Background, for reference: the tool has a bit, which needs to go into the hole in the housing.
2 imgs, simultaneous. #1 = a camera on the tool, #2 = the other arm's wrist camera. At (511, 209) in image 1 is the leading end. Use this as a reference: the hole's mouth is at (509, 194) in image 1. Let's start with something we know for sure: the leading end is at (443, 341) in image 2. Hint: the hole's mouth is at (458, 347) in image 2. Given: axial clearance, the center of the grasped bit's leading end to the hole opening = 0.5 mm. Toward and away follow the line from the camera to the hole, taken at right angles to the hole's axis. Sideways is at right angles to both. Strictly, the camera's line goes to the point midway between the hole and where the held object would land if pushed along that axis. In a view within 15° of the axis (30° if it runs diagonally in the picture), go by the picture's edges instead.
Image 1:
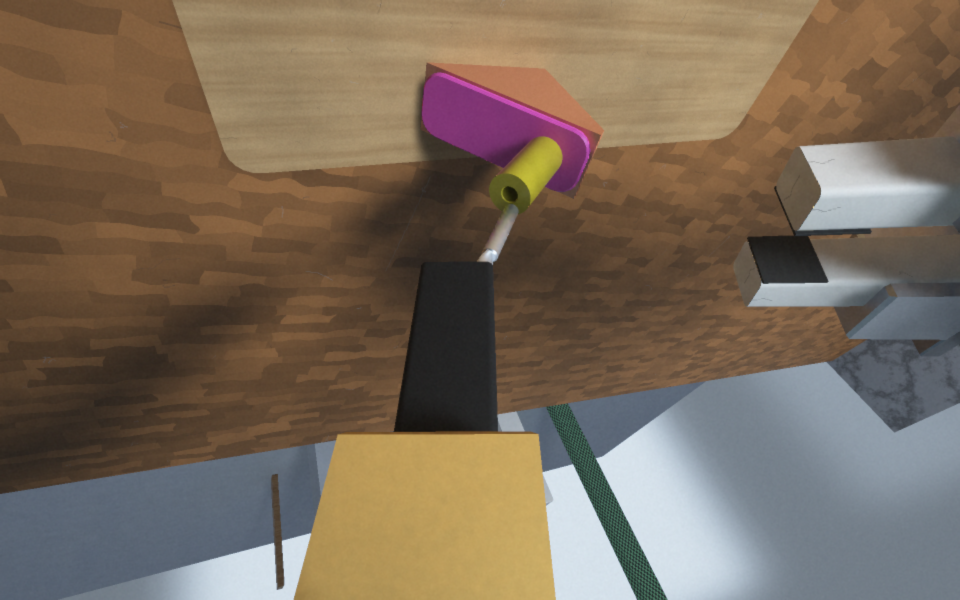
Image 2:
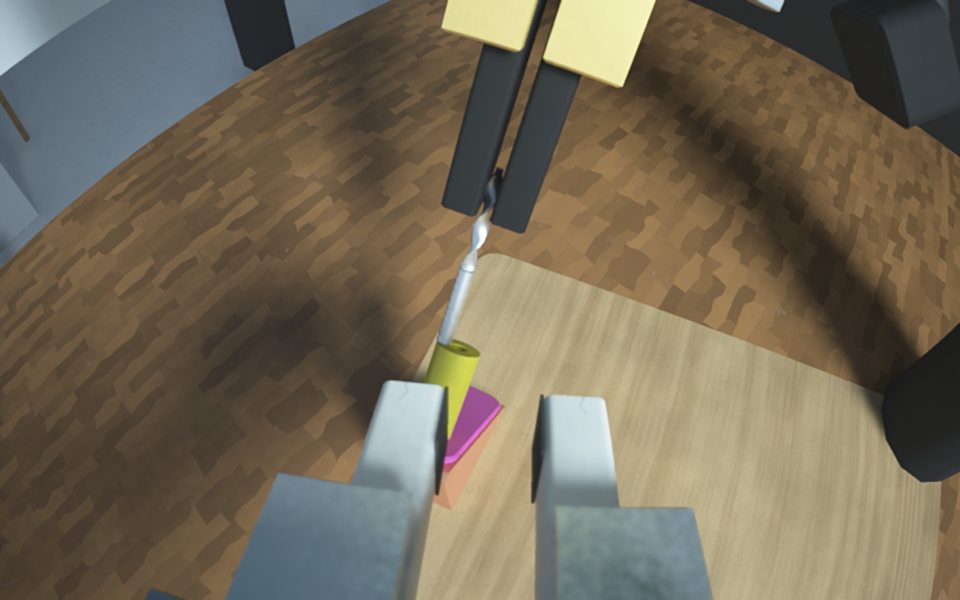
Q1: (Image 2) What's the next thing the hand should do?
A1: Swing the bit's rear end 9° to the far side, pivoting on its leading end. Shift the bit 6.0 mm right and 1.1 mm to the far side. Then guide it straight in.
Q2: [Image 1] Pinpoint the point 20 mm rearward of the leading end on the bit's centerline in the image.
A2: (497, 239)
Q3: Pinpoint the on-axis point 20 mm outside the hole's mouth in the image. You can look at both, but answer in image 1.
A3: (486, 221)
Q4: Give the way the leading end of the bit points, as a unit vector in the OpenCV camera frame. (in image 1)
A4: [0.31, -0.65, 0.70]
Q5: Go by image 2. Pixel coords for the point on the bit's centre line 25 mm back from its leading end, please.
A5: (463, 281)
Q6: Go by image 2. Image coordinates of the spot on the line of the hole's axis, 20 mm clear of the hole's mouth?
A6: (476, 298)
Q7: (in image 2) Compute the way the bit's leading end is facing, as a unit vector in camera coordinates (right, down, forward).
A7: [-0.30, 0.88, 0.36]
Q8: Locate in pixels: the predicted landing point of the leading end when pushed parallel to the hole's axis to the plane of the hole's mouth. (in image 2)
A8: (443, 343)
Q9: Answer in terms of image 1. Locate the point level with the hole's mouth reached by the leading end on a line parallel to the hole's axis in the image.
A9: (512, 209)
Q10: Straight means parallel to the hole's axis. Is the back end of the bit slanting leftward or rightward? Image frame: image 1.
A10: It slants rightward.
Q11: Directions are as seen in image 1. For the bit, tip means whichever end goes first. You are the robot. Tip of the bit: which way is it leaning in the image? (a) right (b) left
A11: b
